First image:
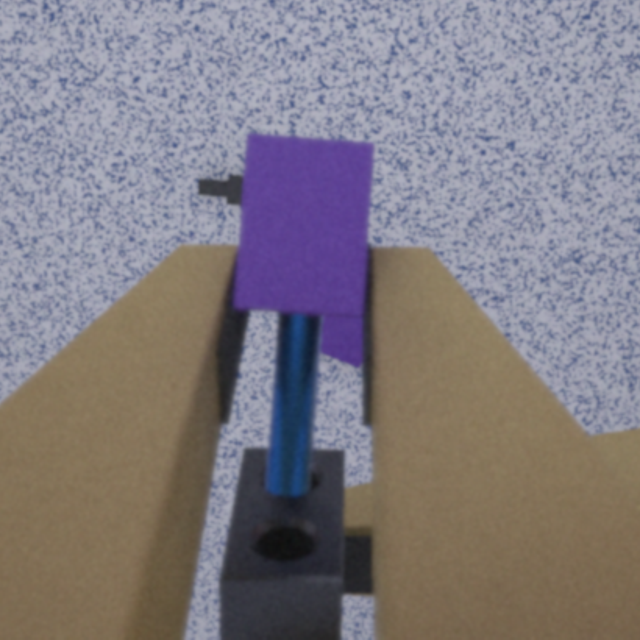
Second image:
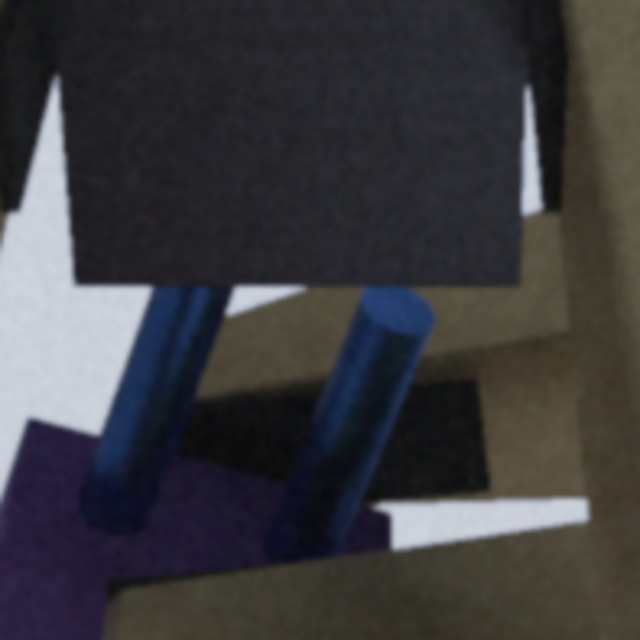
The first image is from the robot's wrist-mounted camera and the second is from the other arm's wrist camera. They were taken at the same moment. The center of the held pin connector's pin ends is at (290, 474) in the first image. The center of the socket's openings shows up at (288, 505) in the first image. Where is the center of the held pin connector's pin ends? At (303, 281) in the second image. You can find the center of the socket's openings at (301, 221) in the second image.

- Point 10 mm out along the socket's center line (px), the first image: (289, 430)
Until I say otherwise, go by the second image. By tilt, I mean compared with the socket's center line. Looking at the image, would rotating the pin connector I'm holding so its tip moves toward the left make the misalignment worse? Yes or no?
No
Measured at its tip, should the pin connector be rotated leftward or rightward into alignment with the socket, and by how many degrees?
Leftward, 19°
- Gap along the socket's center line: 4 mm
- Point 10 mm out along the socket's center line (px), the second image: (304, 357)
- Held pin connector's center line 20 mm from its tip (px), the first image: (302, 299)
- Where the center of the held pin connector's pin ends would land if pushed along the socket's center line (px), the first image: (289, 505)
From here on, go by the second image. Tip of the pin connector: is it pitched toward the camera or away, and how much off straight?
Away, 2°
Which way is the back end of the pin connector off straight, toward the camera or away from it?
Toward the camera, by 2°.
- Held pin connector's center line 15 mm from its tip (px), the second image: (228, 474)
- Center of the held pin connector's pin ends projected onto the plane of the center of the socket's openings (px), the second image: (301, 222)
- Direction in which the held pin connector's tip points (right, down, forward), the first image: [-0.07, 1.00, 0.01]
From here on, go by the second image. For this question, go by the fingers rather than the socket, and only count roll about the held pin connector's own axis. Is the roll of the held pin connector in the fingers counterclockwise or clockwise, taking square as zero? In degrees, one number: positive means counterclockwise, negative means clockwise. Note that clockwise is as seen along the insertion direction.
1
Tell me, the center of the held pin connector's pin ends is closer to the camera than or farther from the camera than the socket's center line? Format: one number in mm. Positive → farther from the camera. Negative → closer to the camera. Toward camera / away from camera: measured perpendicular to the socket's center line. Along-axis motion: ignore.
0
